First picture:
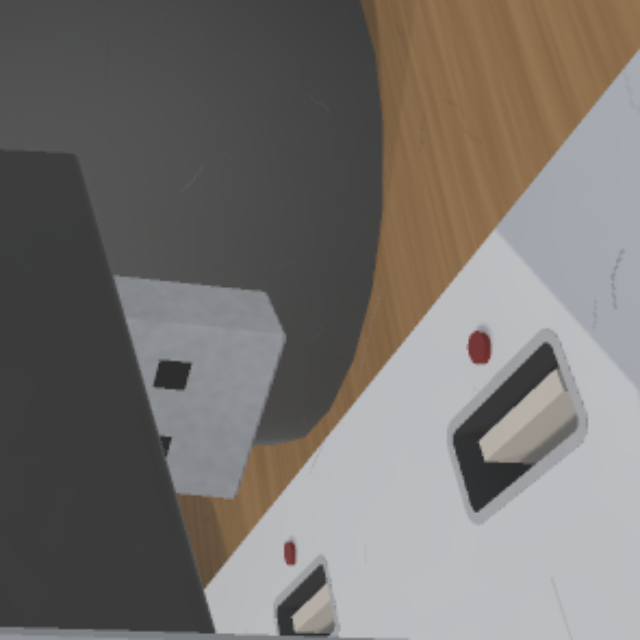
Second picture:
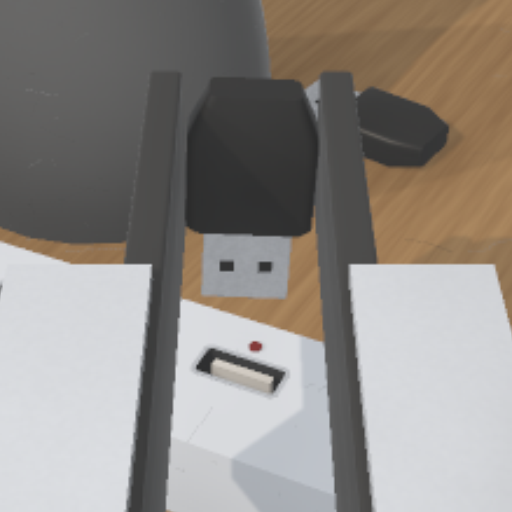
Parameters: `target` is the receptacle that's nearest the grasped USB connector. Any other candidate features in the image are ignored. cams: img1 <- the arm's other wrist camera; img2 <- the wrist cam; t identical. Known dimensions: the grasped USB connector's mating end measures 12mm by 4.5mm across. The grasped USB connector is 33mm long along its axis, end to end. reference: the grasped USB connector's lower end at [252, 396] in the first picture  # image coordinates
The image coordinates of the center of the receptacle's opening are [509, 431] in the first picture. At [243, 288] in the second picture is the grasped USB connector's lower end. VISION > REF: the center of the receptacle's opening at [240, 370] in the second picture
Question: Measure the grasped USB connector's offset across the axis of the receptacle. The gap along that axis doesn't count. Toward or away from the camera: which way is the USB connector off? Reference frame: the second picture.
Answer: Away from the camera

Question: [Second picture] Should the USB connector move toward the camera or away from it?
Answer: toward

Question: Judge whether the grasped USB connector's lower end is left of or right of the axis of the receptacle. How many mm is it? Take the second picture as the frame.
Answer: 1 mm right

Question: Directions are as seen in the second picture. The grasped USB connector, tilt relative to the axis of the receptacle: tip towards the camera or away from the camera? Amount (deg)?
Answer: 1.5° towards

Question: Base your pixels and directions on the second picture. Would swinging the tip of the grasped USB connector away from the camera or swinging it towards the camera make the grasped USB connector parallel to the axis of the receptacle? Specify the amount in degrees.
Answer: 1.5° away

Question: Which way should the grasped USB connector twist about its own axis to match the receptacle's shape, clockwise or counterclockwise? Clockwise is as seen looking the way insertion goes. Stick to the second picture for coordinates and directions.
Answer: Clockwise

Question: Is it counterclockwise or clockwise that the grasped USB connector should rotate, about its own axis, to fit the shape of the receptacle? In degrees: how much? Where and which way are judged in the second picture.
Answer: 24.7° clockwise

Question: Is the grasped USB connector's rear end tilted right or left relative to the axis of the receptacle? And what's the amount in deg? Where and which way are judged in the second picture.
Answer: 2.7° right
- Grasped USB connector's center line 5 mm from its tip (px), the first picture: [167, 388]
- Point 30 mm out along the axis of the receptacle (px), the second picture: [239, 208]
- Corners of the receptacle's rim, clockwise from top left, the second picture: [209, 347], [286, 372], [272, 395], [193, 369]
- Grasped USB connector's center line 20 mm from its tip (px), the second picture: [251, 171]
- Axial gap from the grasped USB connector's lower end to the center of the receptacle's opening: 15 mm
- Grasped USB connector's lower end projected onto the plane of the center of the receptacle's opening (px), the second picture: [244, 364]
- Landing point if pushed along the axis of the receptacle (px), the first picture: [501, 408]
